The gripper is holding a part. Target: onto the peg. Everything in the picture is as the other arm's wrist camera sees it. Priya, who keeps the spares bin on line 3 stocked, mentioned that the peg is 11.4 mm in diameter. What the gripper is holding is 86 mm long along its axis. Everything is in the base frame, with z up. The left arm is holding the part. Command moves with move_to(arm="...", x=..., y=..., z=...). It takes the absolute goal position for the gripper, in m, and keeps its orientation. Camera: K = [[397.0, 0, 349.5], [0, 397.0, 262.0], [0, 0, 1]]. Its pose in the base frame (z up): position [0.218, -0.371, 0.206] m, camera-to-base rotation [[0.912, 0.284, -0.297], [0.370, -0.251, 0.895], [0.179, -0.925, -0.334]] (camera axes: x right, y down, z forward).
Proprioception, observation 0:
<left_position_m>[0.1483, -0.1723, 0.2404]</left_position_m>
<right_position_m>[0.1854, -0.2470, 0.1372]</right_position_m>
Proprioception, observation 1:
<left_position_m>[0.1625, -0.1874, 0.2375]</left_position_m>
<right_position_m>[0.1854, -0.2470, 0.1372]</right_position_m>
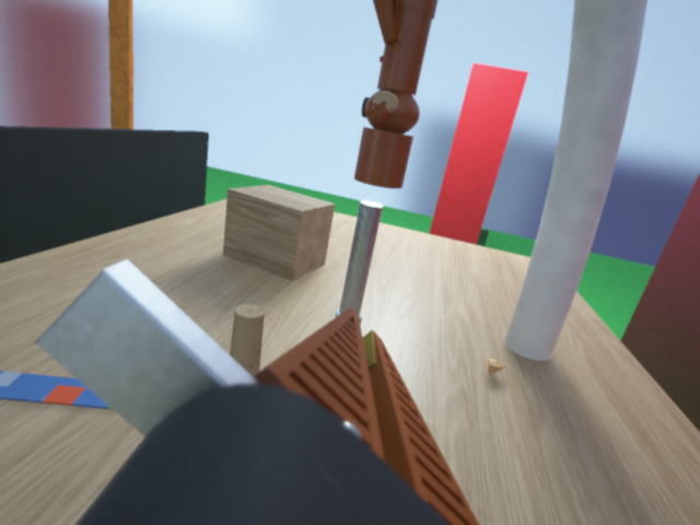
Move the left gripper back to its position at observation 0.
move_to(arm="left", x=0.1483, y=-0.1723, z=0.2404)
